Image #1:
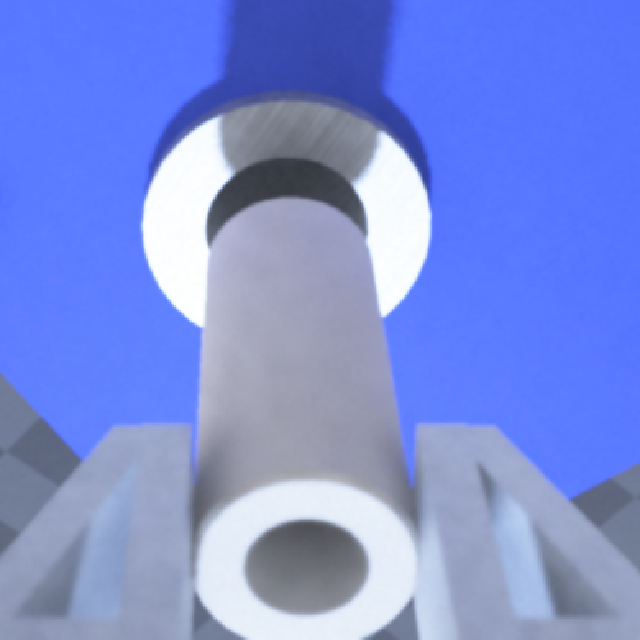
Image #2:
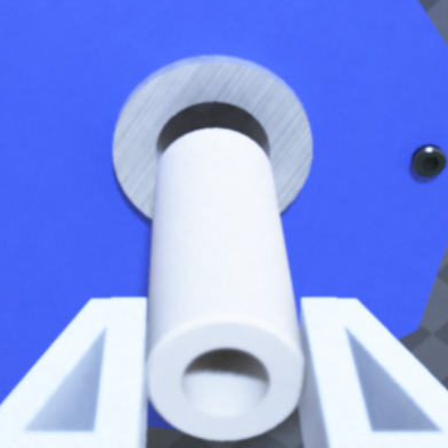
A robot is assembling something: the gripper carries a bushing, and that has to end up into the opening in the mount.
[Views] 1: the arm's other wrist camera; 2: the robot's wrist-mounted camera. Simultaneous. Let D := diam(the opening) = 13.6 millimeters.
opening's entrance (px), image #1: (286, 230)
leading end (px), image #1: (289, 271)
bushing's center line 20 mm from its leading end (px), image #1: (299, 441)
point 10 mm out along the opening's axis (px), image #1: (290, 298)
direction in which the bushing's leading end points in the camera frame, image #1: [0.00, -0.38, 0.92]
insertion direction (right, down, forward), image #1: [0.00, -0.38, 0.92]
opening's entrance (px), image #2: (212, 152)
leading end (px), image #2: (213, 180)
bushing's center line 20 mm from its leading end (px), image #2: (220, 295)
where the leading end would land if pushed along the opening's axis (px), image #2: (212, 152)
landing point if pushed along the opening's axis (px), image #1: (287, 230)

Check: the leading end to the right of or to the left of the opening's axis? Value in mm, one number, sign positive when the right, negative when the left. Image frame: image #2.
-0.1
